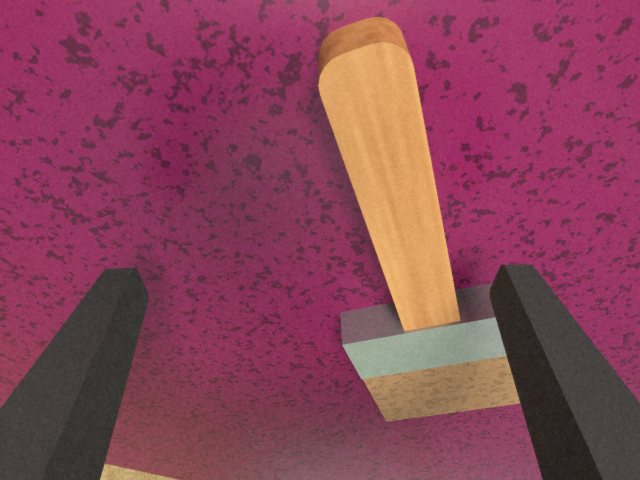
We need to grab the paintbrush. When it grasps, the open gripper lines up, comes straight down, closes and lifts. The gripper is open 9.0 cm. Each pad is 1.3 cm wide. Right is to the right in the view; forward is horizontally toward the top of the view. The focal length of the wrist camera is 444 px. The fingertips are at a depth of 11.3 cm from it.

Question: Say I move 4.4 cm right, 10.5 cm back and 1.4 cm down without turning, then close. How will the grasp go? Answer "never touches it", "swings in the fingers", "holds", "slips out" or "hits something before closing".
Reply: slips out

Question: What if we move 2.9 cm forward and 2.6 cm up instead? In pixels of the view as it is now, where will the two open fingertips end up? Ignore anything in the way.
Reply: (51, 289) and (587, 284)

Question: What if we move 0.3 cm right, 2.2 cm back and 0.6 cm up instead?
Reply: (169, 345) and (488, 342)

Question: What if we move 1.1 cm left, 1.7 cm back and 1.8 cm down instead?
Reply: (139, 270) and (427, 267)

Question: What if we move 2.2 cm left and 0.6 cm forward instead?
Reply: (45, 266) and (412, 263)
